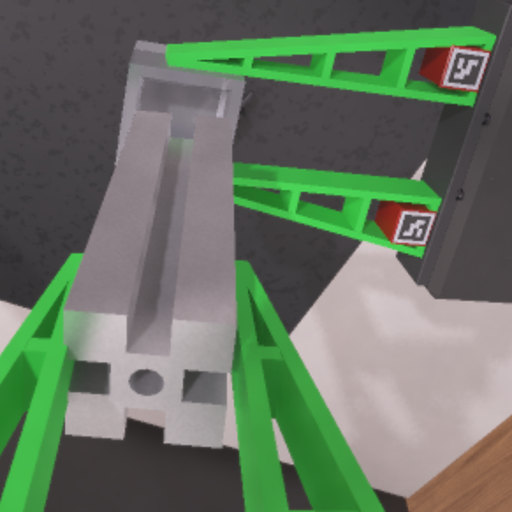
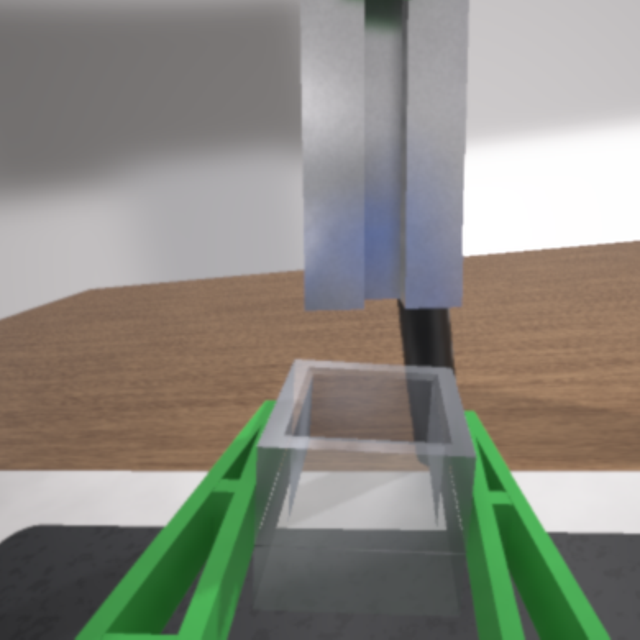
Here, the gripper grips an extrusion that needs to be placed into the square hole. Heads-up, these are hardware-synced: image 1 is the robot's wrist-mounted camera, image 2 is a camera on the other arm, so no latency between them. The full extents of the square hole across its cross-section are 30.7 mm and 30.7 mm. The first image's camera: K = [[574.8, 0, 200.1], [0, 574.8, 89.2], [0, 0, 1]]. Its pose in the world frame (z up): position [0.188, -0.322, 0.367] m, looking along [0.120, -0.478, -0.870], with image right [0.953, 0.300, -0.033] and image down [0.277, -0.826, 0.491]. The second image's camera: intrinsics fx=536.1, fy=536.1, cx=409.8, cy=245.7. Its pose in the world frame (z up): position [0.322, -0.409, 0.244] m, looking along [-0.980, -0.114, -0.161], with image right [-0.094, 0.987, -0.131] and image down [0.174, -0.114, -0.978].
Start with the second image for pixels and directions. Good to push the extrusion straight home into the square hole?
Not yet. Tilt the extrusion's rear end 3.7° to the right and 3.4° toward the viewer, pivoting on its tip. Roll it 5.8° clockwise, as seen from its rear end. Move the extrusion 1.0 mm away from the viewer. Then push it straight in.
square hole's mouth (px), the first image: (178, 126)
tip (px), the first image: (181, 156)
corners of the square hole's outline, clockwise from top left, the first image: (142, 80), (227, 93), (212, 170), (131, 158)
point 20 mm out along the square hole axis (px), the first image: (178, 148)
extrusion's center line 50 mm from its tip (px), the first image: (166, 253)
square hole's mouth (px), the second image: (371, 400)
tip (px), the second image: (378, 292)
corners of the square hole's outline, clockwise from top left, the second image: (313, 369), (433, 375), (445, 440), (291, 432)
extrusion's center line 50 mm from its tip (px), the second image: (379, 54)
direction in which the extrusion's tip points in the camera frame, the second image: [-0.01, 0.99, 0.12]
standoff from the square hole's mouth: 25.8 mm
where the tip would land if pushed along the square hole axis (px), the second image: (370, 402)
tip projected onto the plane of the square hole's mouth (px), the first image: (181, 127)
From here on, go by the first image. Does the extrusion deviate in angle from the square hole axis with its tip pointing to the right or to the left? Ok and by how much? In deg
right, 3.9°
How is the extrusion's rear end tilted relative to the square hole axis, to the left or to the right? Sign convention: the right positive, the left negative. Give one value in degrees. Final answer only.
-3.9
